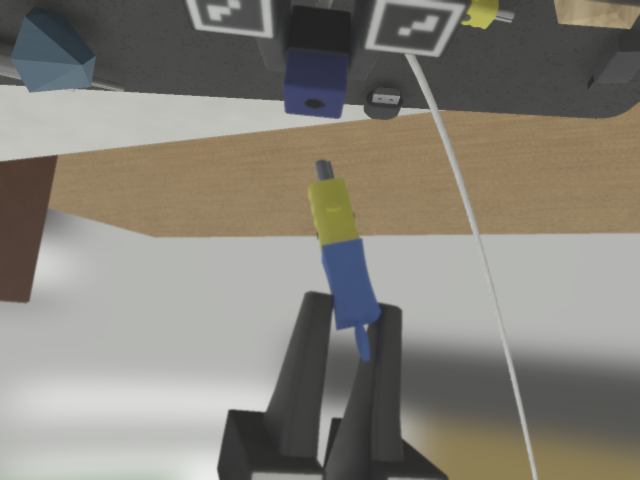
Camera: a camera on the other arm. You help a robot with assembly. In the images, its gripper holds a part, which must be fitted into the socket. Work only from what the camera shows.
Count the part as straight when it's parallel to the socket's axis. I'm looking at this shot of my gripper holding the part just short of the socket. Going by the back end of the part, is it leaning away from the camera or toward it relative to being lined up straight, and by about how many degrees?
Toward the camera, 11°

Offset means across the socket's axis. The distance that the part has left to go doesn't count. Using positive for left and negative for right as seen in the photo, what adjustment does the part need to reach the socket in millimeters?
+3 mm

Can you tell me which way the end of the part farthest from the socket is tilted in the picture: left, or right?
Right

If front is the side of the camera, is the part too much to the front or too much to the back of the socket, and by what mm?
Too much to the back, 20 mm.
